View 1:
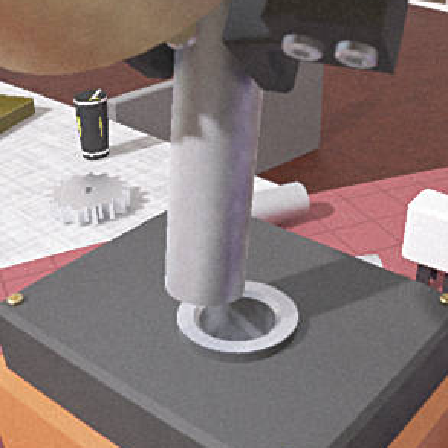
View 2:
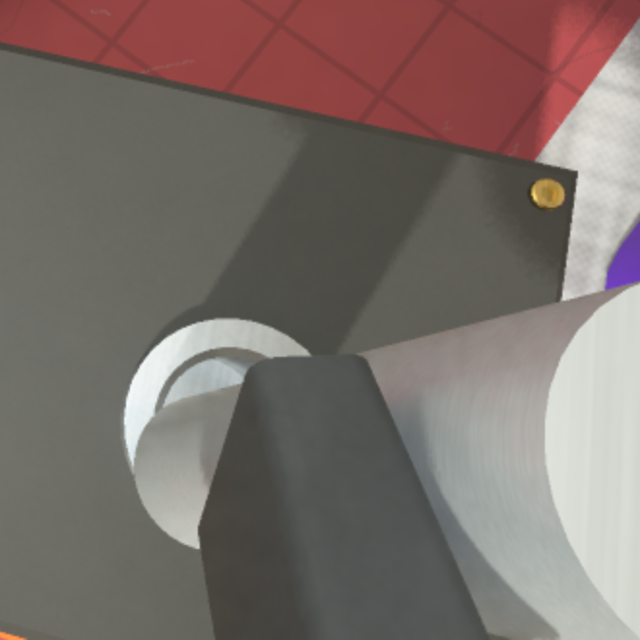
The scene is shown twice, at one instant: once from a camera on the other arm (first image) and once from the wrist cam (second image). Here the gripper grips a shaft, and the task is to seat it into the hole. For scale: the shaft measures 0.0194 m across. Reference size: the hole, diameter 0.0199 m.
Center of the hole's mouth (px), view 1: (237, 314)
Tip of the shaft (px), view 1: (204, 285)
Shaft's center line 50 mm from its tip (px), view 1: (218, 85)
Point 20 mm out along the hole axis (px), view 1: (237, 246)
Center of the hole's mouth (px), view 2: (234, 428)
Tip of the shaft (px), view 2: (208, 471)
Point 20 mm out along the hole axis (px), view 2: (283, 440)
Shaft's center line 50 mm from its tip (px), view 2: (394, 474)
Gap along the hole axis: 10 mm
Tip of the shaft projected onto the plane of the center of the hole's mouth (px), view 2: (189, 463)
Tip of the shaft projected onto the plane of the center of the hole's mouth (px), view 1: (206, 317)

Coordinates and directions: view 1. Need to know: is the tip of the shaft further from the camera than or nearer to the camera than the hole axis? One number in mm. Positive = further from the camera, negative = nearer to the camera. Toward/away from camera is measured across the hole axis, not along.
-1

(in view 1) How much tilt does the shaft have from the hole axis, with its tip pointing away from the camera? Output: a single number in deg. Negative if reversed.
-5

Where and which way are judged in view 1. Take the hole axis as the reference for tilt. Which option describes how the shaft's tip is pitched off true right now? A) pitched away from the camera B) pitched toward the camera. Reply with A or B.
B
